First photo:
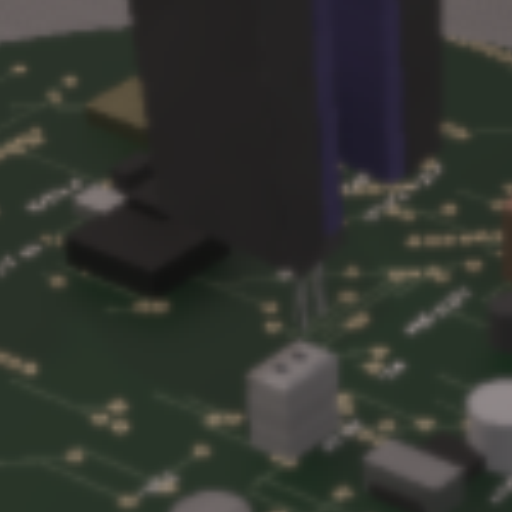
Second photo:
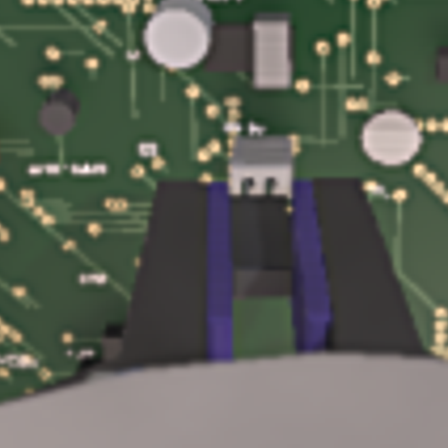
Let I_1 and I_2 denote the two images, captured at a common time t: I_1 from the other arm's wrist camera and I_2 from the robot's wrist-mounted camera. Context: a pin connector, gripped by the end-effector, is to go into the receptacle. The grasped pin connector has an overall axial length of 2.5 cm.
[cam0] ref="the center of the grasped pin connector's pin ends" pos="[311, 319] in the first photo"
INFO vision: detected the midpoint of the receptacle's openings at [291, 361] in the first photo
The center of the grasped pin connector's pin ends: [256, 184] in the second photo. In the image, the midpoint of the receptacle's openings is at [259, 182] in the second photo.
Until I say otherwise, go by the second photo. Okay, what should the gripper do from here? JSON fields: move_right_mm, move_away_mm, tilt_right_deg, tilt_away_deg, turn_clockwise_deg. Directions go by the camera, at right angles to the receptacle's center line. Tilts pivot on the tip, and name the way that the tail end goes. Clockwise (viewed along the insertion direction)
{"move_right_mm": 0.3, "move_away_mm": 2.5, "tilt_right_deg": -5, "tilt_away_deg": 5, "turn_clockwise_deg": 0}
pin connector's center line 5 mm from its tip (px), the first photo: [308, 273]
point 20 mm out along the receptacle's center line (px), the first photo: [281, 159]
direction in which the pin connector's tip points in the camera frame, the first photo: [-0.05, 0.70, 0.71]
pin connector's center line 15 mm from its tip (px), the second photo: [260, 240]
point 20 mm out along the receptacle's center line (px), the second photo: [244, 269]
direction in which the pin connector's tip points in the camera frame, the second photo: [0.03, -0.46, 0.89]
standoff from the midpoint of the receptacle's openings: 5.3 mm
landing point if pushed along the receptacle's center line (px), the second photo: [260, 163]
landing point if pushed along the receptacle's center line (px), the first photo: [313, 371]
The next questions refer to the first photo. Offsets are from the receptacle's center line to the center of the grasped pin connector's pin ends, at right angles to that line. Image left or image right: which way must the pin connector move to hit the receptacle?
Image left
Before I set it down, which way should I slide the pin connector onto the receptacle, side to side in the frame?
Left
